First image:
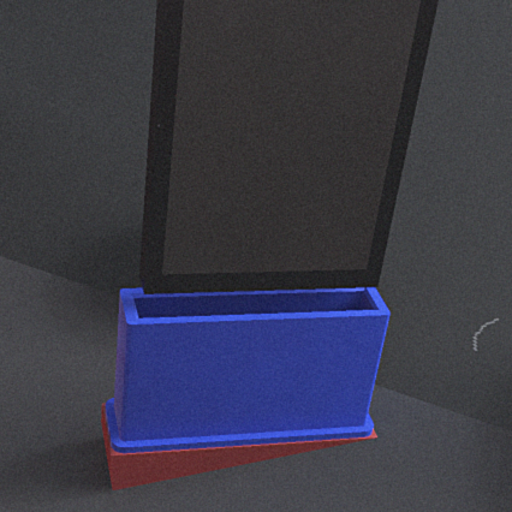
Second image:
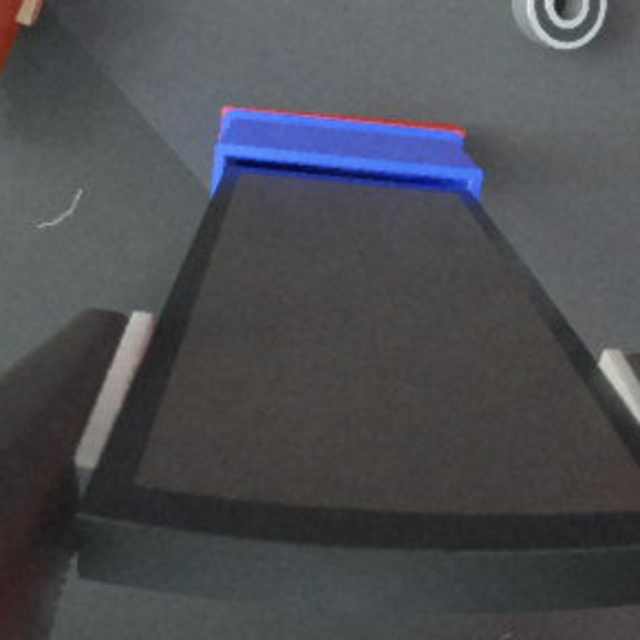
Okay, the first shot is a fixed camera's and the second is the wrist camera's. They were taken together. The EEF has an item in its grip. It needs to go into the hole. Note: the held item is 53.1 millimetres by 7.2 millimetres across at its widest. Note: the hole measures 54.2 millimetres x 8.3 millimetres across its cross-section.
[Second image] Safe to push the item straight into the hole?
Yes. It's lined up and straight, so guide it straight in.
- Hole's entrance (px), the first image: (256, 301)
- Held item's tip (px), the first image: (260, 282)
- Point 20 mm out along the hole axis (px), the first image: (267, 224)
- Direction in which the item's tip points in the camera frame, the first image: [-0.11, 0.84, 0.53]
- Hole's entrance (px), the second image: (347, 188)
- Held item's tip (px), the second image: (347, 194)
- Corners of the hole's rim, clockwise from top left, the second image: (227, 157), (468, 181), (463, 216), (224, 193)
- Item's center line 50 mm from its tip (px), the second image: (362, 281)
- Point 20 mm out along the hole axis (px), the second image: (352, 214)
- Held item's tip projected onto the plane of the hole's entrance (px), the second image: (346, 187)
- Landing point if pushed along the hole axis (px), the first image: (257, 301)
